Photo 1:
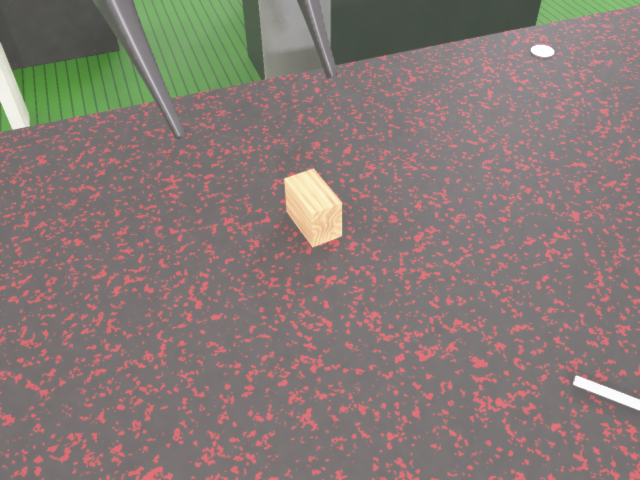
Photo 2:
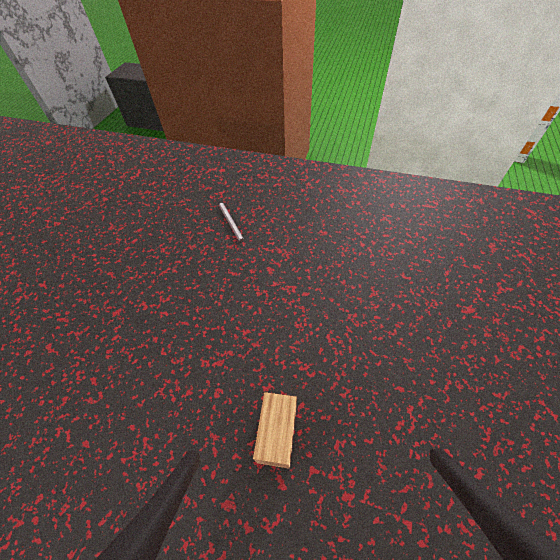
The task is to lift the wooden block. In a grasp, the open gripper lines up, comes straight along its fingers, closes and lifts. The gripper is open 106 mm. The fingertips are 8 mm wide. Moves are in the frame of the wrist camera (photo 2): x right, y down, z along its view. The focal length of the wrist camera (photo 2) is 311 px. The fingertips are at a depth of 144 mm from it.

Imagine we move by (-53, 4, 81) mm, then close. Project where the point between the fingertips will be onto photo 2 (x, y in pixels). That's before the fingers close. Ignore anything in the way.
(227, 398)

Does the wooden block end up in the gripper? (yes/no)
no

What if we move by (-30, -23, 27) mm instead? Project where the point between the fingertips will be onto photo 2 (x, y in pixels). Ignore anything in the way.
(252, 386)
